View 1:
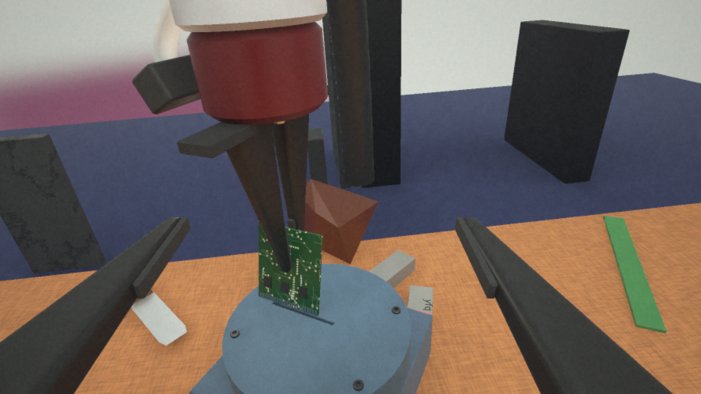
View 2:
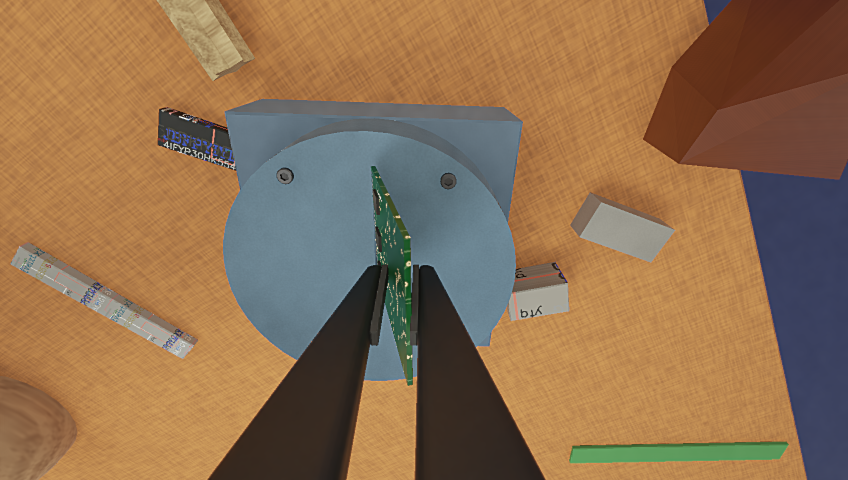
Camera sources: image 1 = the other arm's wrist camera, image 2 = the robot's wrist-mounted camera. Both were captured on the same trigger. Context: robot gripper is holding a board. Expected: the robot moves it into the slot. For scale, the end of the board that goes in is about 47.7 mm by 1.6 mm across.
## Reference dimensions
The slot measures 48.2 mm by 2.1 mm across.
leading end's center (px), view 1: (287, 305)
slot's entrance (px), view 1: (301, 312)
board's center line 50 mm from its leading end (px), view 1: (289, 237)
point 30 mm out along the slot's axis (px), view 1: (296, 278)
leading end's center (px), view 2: (376, 226)
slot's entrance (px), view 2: (378, 248)
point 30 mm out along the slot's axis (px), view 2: (368, 292)
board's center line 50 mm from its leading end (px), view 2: (403, 305)
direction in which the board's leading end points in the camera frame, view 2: [-0.25, -0.46, 0.85]
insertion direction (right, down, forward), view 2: [0.00, -0.46, 0.89]
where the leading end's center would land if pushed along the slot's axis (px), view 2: (377, 223)
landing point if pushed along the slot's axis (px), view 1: (288, 308)
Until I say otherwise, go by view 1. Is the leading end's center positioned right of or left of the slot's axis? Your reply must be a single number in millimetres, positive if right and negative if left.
-8.6
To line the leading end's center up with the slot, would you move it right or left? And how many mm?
right, 8.6 mm
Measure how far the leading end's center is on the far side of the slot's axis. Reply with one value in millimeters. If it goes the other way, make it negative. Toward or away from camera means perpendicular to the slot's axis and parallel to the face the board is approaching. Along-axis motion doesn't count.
7.0
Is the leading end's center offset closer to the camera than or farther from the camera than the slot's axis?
farther
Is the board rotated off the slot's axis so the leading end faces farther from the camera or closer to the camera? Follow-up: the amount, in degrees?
closer, 11.0°
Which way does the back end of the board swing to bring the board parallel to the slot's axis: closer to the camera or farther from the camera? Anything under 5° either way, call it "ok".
closer
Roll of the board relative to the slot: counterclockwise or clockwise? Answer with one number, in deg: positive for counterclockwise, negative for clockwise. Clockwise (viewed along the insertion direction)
1.9
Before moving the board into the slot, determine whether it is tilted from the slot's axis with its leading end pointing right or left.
left
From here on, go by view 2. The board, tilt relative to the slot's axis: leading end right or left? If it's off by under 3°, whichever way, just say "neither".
left
